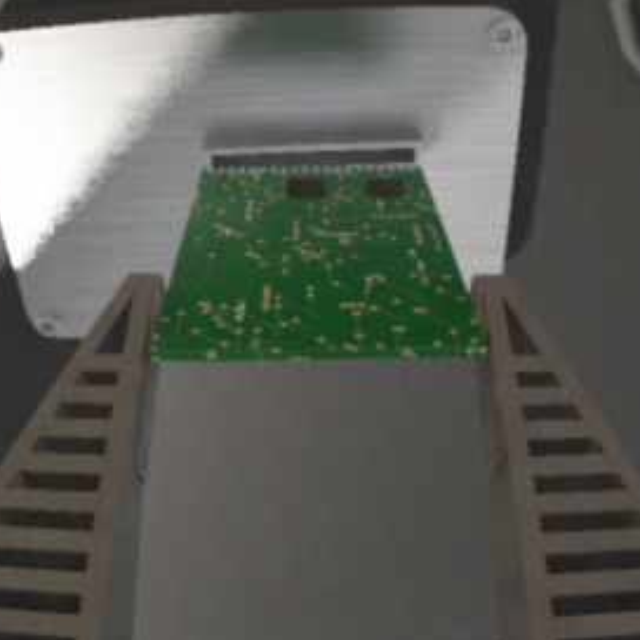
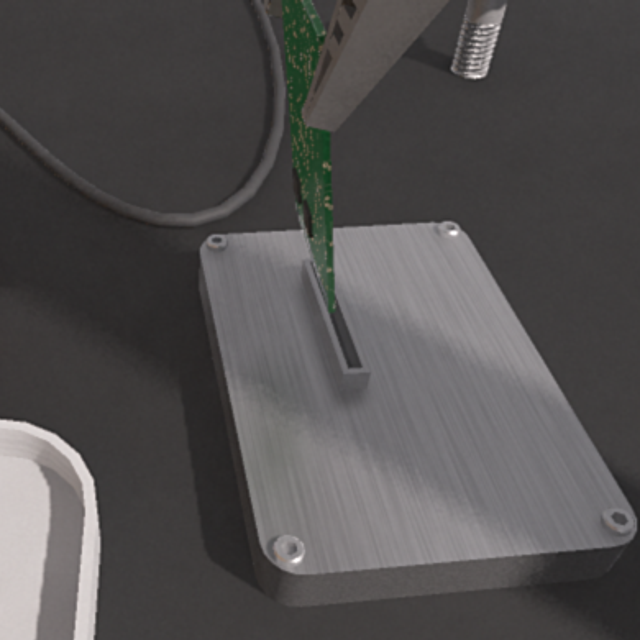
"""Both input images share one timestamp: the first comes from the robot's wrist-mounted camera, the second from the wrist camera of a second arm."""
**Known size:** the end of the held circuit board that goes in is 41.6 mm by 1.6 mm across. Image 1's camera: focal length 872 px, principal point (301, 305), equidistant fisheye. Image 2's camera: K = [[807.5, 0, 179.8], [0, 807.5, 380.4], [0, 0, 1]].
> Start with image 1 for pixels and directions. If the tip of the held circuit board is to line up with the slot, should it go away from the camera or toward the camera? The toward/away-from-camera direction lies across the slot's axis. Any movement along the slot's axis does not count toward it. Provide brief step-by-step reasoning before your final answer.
Image 1: tip at (311, 169), slot at (313, 158)
Image 2: tip at (314, 257), slot at (334, 311)
Let g be the gap along the axis, d the offset away from image 1's camera, and s the offset to the right in image 1
s ≈ -0.5 mm
In image 1 it looks 2.0 mm out along the axis: 0.49 g + 0.87 d = 2.0
In image 2 it looks 12.3 mm out along the axis: 0.77 g + 0.24 d + 0.59 s = 12.3
Solving: g = 19.0 mm, d = -8.4 mm
=> Away
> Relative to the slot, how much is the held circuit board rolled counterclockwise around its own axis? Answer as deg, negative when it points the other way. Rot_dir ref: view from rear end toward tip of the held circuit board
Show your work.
Across its tip, its midline runs from (204, 171) to (419, 169)
Matched to the slot, that would run from (204, 173) to (419, 166)
So it's rolled about 1° clockwise
=> -1
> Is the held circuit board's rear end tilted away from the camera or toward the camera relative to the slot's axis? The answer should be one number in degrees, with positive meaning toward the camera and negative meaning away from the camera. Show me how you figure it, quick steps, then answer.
If it were straight, the held circuit board would be seen about 30° from end-on
It's seen about 20° from end-on
Its rear end leans 30 - 20 = 10° toward the camera, so its tip points away from the camera
=> +10
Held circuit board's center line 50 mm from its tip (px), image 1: (316, 292)
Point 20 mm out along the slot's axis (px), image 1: (316, 208)
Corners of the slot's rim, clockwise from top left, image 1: (210, 155), (415, 148), (414, 163), (212, 170)
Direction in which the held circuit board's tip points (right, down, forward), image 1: [0.00, -0.48, 0.88]
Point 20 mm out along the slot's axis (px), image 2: (346, 250)
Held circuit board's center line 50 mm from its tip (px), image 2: (304, 68)
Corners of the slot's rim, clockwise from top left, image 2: (310, 262), (322, 261), (362, 367), (348, 368)
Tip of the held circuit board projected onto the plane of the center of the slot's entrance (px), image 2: (305, 315)
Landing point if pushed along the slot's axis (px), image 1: (309, 124)
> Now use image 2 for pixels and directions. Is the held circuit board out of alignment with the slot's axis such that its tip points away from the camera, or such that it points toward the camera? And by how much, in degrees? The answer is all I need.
Away, 4°
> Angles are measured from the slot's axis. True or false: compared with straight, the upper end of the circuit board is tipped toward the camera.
True
